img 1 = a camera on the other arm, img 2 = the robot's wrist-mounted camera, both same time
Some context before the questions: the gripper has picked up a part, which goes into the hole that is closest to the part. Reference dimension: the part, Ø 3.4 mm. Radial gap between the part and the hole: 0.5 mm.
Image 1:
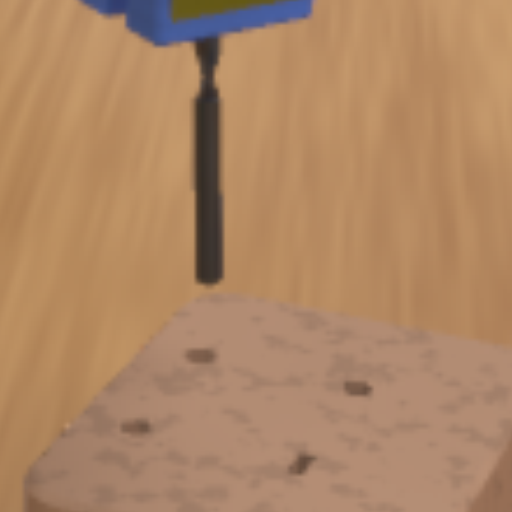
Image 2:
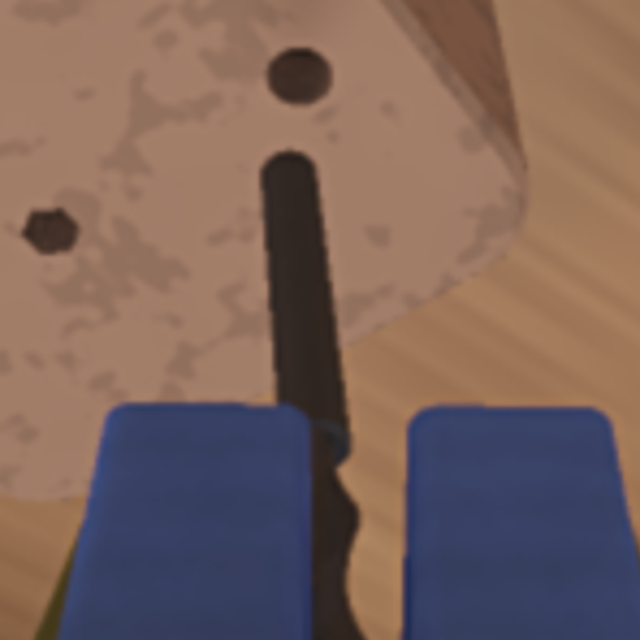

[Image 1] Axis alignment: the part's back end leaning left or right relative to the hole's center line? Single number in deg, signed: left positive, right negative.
2

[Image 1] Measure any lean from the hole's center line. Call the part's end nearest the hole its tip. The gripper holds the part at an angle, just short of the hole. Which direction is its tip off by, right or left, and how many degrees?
Right, 2 degrees

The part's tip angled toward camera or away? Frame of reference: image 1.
toward

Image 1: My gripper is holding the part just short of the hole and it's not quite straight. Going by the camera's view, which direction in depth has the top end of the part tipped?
Away from the camera
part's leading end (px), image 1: [208, 281]
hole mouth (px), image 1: [200, 355]
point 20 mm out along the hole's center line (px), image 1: [205, 209]
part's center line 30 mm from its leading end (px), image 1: [207, 48]
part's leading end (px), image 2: [288, 171]
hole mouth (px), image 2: [299, 77]
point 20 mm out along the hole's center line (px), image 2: [295, 260]
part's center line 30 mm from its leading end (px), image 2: [326, 549]
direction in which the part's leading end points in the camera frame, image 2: [-0.09, -0.52, 0.85]
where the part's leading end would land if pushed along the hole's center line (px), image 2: [291, 84]
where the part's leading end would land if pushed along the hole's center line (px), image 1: [206, 356]
